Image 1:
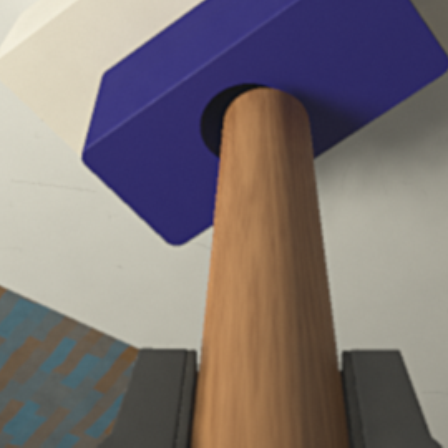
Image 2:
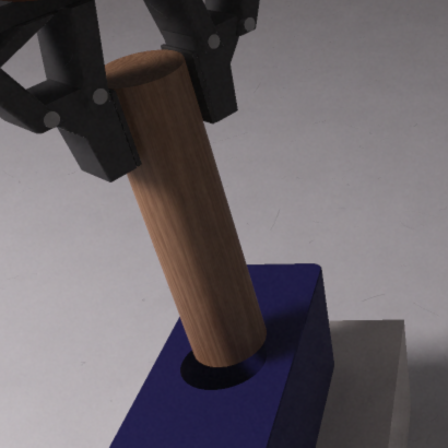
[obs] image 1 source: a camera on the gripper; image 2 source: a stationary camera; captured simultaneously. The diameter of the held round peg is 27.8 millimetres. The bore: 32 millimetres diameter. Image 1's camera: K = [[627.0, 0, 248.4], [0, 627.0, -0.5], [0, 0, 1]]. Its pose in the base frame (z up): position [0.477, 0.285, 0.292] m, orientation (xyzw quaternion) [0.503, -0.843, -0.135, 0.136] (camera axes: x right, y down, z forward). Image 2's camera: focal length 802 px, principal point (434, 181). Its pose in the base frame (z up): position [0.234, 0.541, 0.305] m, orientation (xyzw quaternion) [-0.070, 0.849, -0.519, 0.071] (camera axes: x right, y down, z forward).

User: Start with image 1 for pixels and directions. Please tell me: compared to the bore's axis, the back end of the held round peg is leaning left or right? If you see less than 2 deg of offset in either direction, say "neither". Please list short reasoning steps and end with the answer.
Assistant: Tip at (266, 125)
50 mm back along its center line: (267, 235)
If it were straight, that would be at (290, 233)
The difference has a component of 22.3 px left
At about 3.95 px/mm, that's 22.3 / 3.95 = 5.6 mm
Its back end leans asin(5.6 / 50) = 6° that way, so its tip points right
Answer: left

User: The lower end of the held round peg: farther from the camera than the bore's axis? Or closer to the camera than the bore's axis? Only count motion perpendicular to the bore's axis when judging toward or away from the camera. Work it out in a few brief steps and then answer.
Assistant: Image 1: tip at (266, 125), bore at (247, 124)
Image 2: tip at (230, 340), bore at (223, 361)
Let g be the gap along the axis, d the offset away from image 1's camera, and s the offset to the right in image 1
s ≈ 6.3 mm
In image 1 it looks 1.2 mm out along the axis: 0.55 g + 0.84 d - 0.02 s = 1.2
In image 2 it looks 7.0 mm out along the axis: 0.8 g - 0.46 d + 0.39 s = 7.0
Solving: g = 4.8 mm, d = -1.6 mm
Answer: closer

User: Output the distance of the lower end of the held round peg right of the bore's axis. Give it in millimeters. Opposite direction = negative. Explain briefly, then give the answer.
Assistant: Tip at (266, 125), bore at (247, 124)
Gap along the axis ≈ 4.8 mm
Pushed straight in, it lands at (264, 117)
Its miss has a component of 18.7 px right
Scale that way ≈ 2.99 px/mm
Offset = 18.7 / 2.99 = 6.3 mm
Answer: 6.3
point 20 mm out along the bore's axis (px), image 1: (253, 160)
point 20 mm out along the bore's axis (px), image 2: (214, 317)
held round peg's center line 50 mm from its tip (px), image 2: (194, 234)
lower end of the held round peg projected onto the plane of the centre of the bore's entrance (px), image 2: (232, 350)
